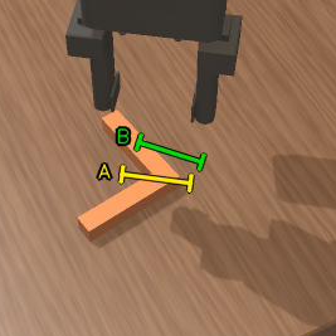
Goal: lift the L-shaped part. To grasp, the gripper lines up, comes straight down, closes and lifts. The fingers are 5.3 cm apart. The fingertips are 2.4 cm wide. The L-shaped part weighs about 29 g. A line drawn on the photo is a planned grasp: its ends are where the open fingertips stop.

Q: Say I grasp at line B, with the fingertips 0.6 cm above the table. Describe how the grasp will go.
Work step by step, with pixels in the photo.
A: Open fingertips: [138, 142] and [201, 162]
Way in: a finger hits the L-shaped part at [131, 146].
Answer: A finger hits the L-shaped part on the way in.
